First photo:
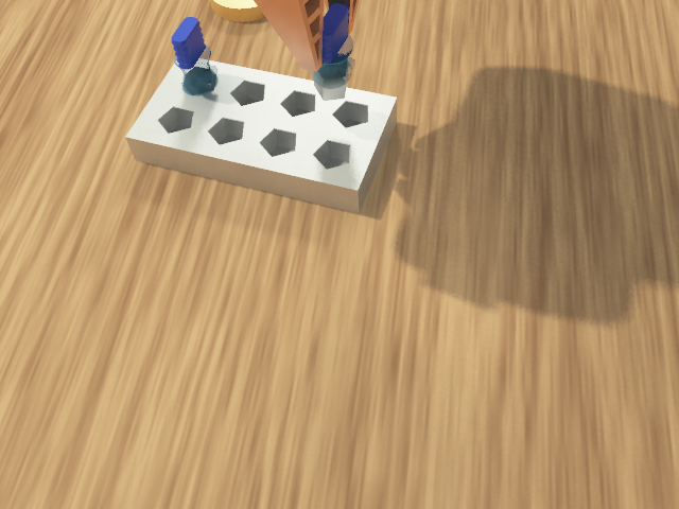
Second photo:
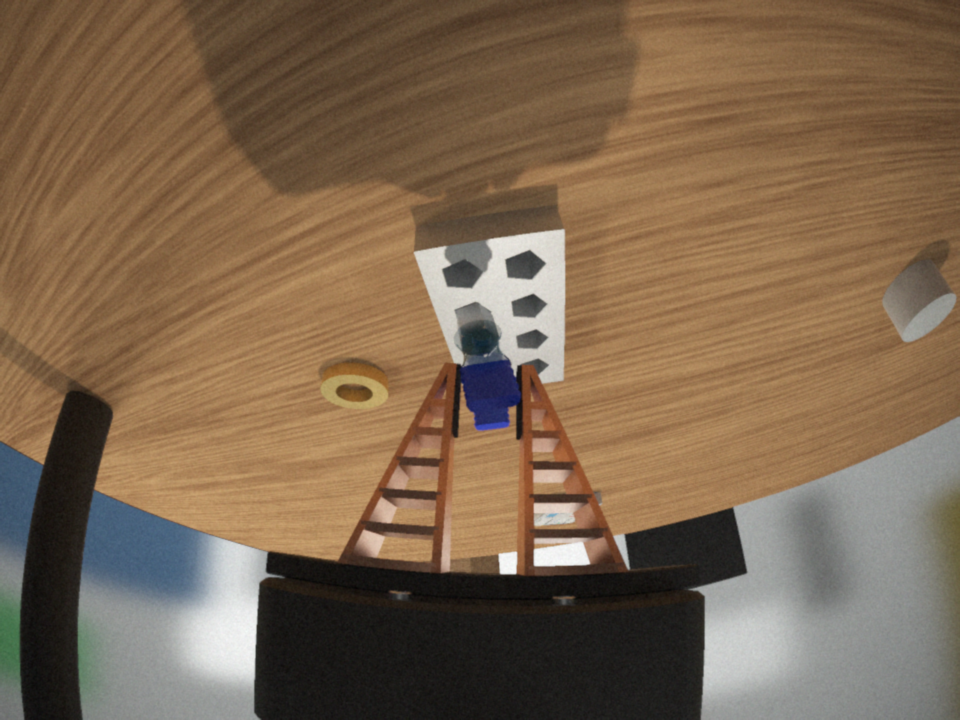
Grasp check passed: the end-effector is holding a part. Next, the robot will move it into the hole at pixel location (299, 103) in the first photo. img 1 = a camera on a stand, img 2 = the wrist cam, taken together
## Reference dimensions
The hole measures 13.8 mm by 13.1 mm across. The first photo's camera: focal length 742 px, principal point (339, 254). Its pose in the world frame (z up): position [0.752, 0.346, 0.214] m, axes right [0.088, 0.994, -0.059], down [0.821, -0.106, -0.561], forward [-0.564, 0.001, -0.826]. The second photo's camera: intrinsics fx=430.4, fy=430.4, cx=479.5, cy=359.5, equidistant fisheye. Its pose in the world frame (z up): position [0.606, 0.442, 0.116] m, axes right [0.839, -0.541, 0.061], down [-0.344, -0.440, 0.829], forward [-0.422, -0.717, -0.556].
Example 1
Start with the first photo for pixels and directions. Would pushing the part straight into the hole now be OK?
No. Swing the part's back end 3 deg left and 10 deg to the far side, pivoting on its tip. Roll it 8 deg counterclockwise, as seen from its back end. Shift the part 12.5 mm left and 7.8 mm to the far side. Then push it straight in.
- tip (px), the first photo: (331, 88)
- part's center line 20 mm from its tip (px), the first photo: (331, 52)
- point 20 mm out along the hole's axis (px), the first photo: (293, 62)
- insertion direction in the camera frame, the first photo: [0.06, 0.56, 0.83]
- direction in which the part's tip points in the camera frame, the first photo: [-0.01, 0.41, 0.91]
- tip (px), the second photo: (472, 316)
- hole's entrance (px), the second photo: (472, 314)
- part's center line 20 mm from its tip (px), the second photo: (483, 361)
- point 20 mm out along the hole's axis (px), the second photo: (475, 359)
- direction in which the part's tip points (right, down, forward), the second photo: [-0.18, -0.73, 0.66]
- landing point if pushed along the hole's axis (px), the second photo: (470, 287)
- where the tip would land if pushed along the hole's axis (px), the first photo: (333, 113)
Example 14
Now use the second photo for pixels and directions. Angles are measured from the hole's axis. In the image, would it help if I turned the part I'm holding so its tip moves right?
Yes
